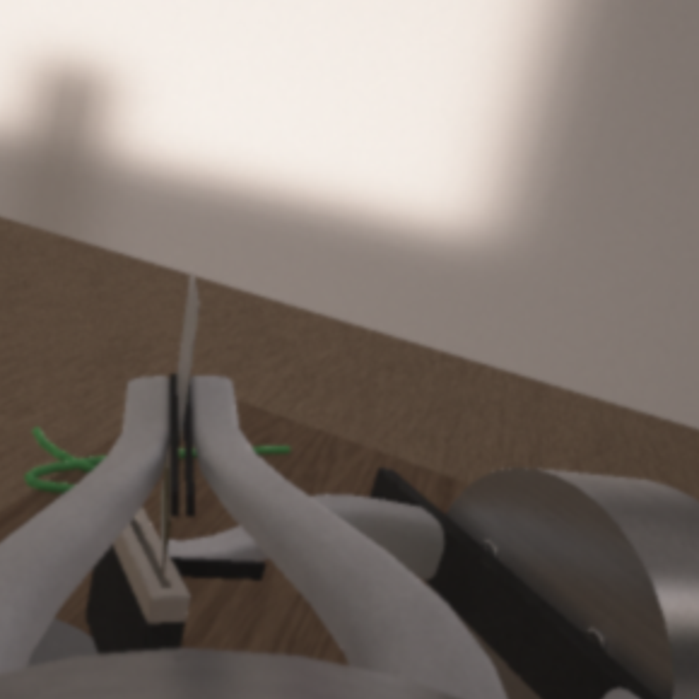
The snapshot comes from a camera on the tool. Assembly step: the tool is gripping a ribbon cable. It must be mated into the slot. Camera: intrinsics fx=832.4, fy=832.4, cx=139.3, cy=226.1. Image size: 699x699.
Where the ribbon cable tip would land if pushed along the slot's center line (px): (156, 565)
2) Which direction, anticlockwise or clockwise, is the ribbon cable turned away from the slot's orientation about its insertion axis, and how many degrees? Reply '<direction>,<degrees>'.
clockwise,18.2
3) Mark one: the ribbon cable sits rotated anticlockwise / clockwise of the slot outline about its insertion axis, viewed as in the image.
clockwise
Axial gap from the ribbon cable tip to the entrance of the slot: 7 mm
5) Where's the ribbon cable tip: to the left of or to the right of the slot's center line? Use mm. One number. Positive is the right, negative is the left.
3
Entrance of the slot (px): (143, 541)
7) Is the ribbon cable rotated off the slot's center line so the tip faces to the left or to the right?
Right
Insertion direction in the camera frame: [-0.16, 0.97, 0.18]
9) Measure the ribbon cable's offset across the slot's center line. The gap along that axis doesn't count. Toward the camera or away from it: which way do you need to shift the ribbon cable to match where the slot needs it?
Away
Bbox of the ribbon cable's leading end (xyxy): [161, 496, 164, 572]
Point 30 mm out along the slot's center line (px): (168, 398)
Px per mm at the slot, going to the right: 5.1
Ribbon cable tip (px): (162, 531)
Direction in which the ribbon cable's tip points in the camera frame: [-0.11, 0.98, 0.18]
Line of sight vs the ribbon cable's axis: 60.1 degrees
